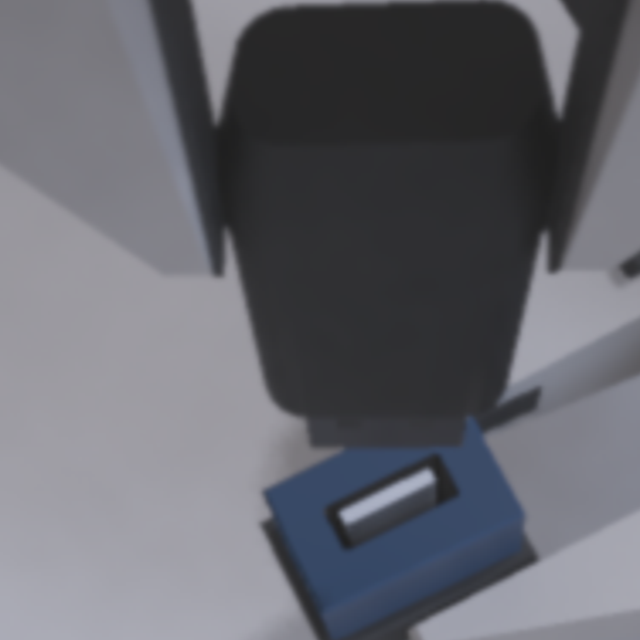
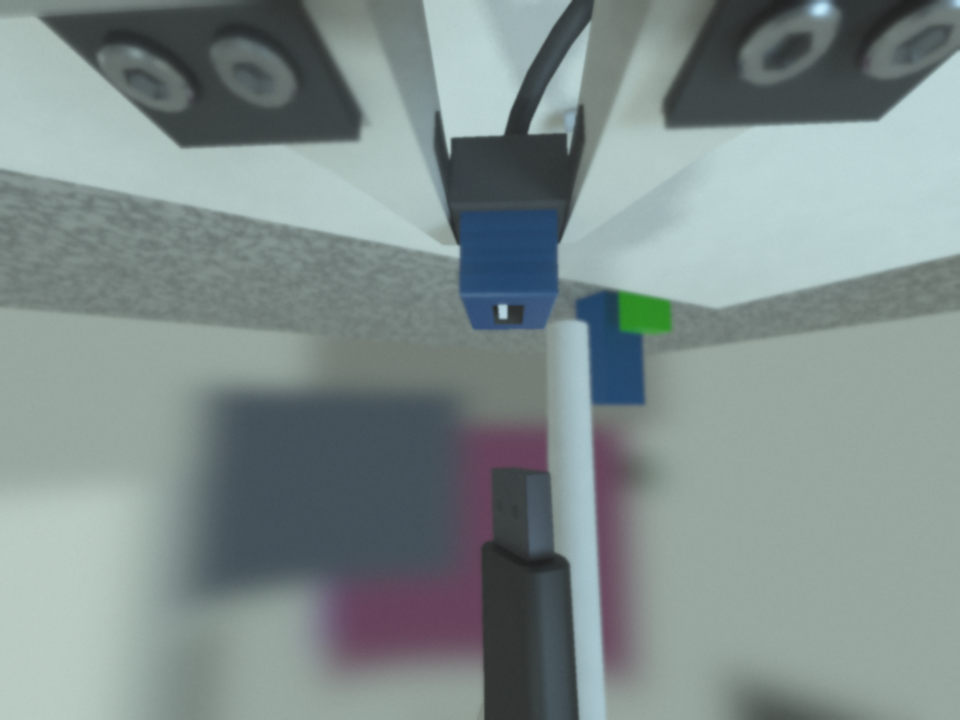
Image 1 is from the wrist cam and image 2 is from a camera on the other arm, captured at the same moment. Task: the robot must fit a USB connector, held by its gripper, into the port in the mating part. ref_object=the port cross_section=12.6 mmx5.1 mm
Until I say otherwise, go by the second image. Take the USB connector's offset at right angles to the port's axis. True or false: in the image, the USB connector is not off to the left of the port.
True
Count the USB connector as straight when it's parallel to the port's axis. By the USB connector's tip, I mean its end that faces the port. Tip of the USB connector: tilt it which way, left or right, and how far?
2° to the right
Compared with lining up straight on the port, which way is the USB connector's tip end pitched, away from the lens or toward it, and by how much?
Away from the lens, 2°
